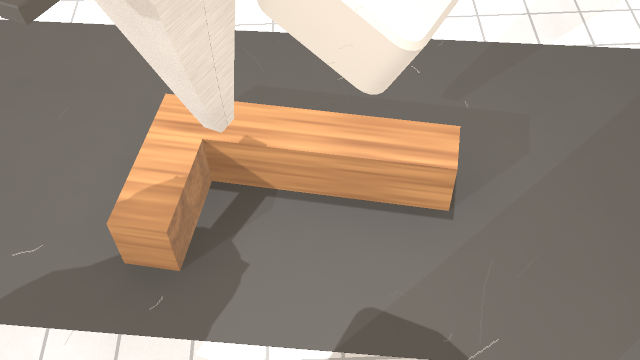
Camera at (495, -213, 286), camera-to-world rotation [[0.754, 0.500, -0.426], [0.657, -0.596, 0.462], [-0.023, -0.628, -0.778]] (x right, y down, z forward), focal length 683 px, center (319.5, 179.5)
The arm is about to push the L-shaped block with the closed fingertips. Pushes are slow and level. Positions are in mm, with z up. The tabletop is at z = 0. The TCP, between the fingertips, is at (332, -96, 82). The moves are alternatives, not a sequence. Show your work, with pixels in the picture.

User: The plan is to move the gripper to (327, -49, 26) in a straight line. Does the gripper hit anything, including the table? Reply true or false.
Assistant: Path of the gripper's tip: (219, 124) to (295, 145)
Height above the table: 82 mm to 26 mm
After 64 mm, a finger hits the L-shaped block at (277, 145).
Answer: true

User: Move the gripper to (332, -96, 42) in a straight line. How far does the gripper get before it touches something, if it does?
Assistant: Path of the gripper's tip: (219, 124) to (232, 186)
Height above the table: 82 mm to 42 mm
Nothing is in the way.
Answer: All the way

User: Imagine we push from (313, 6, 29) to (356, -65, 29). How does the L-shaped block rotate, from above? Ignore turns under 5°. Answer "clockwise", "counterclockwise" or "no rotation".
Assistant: Center of mass: (268, 164)
Path: (343, 72) to (316, 187)
Looking along the push, its line passes 30 mm left of the center of mass.
Pushing on the left turns it clockwise.
Answer: clockwise

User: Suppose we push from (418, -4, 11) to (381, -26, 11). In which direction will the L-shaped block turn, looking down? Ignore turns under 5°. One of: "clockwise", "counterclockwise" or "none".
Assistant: Center of mass: (268, 164)
Path: (490, 199) to (404, 188)
Looking along the push, its line passes 1 mm left of the center of mass.
That leaves almost no lever to turn it.
Answer: none

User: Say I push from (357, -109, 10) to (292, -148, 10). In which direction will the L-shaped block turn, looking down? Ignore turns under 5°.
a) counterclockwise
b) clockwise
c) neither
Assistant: Center of mass: (268, 164)
Path: (258, 269) to (106, 247)
Looking along the push, its line passes 59 mm left of the center of mass.
Pushing on the left turns it clockwise.
Answer: b

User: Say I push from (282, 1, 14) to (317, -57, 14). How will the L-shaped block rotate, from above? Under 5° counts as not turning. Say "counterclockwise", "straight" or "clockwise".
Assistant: Center of mass: (268, 164)
Path: (297, 72) to (271, 159)
The line of the push goes through the center of mass.
That leaves almost no lever to turn it.
Answer: straight

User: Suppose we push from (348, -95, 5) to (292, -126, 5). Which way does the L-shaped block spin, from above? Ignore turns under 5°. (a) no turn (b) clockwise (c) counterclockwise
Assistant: Center of mass: (268, 164)
Path: (266, 248) to (144, 226)
Looking along the push, its line passes 43 mm left of the center of mass.
Pushing on the left turns it clockwise.
Answer: b

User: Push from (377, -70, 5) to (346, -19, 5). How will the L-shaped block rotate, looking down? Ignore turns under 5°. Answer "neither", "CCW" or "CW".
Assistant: Center of mass: (268, 164)
Path: (344, 247) to (361, 155)
Looking along the push, its line passes 46 mm right of the center of mass.
Pushing on the right turns it counterclockwise.
Answer: CCW
